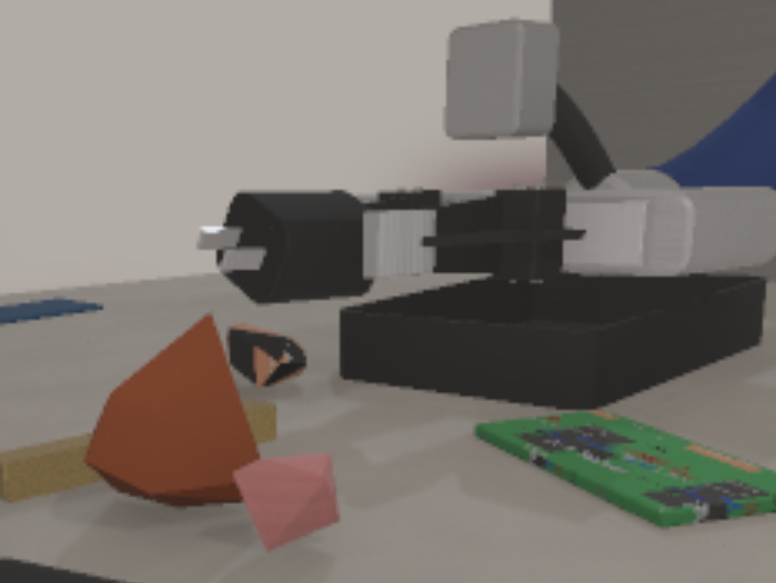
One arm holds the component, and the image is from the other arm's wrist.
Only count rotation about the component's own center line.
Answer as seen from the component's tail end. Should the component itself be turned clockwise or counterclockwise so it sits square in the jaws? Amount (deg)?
clockwise, 27 degrees
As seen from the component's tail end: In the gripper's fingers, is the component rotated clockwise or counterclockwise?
counterclockwise
